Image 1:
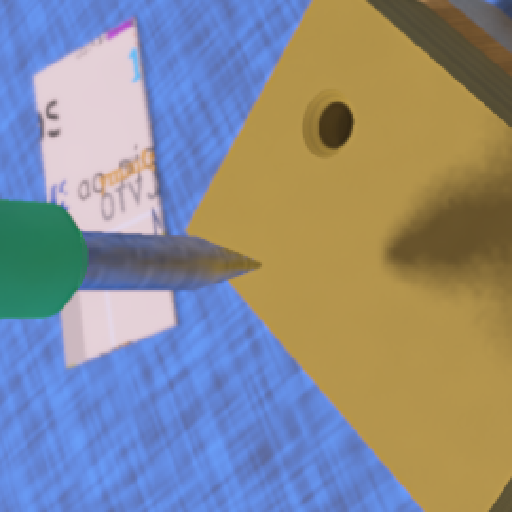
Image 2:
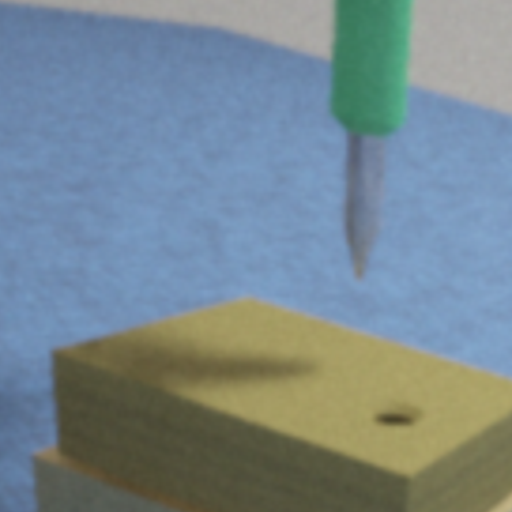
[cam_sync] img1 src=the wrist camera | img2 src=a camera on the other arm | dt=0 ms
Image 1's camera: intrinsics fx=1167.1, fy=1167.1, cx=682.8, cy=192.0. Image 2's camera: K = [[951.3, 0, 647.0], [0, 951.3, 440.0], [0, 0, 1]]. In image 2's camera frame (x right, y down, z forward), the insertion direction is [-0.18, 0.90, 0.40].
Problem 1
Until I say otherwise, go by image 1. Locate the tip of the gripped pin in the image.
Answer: [258, 265]

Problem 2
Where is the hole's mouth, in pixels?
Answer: [327, 123]

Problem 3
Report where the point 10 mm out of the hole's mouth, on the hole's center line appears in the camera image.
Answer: [263, 111]

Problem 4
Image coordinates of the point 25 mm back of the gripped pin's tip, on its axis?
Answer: [38, 259]

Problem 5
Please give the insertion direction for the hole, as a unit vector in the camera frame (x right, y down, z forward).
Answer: [0.48, 0.09, 0.87]

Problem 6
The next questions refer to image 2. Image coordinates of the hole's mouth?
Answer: [393, 413]

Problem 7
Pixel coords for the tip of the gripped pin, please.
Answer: [358, 280]

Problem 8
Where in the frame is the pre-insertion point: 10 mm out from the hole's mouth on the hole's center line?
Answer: [399, 349]

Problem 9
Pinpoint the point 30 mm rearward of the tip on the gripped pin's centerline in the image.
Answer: [369, 77]

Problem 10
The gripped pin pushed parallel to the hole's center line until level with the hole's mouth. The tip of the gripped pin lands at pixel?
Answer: [353, 365]

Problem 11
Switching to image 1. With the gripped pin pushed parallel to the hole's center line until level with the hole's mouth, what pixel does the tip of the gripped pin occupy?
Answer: [353, 269]

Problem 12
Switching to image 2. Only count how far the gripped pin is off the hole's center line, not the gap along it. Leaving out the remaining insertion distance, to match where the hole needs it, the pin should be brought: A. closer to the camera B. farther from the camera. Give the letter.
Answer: A

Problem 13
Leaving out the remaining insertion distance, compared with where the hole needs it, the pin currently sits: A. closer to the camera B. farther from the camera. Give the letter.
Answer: B

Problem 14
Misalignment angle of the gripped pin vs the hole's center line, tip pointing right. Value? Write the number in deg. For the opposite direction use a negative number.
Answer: 0
